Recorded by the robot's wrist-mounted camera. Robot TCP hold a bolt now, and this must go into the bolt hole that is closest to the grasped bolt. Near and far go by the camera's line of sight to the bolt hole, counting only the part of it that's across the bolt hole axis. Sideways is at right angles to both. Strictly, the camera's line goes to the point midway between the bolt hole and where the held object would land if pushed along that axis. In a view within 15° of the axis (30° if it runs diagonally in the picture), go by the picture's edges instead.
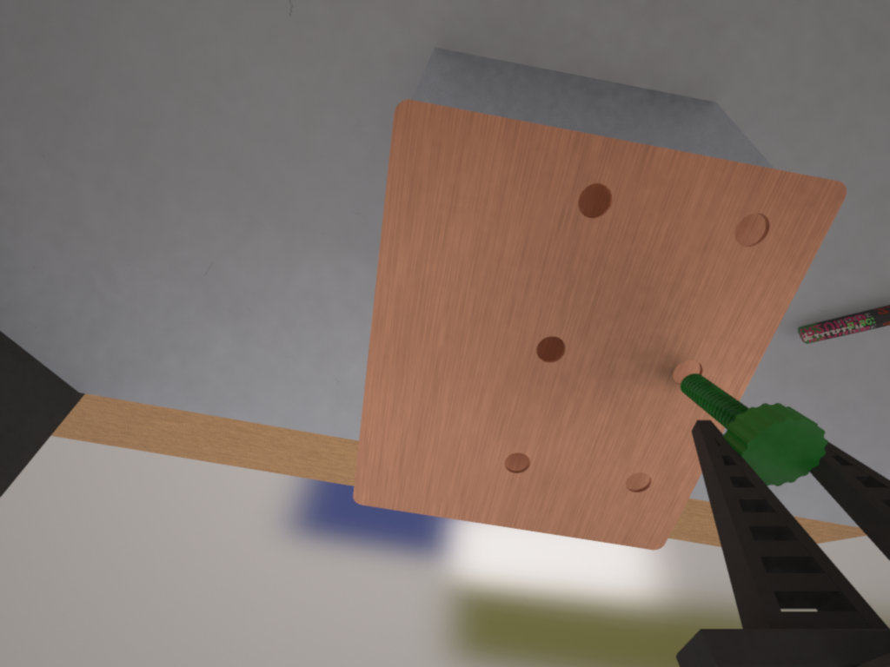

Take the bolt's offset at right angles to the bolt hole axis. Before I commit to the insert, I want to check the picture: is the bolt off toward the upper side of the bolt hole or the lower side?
It's off toward the lower side in the picture.

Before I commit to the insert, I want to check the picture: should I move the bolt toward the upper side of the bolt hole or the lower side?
Move it toward the upper side in the picture.

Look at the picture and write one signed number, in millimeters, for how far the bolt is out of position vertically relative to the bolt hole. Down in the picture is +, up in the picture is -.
+2 mm

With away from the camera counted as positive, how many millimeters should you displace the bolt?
-2 mm
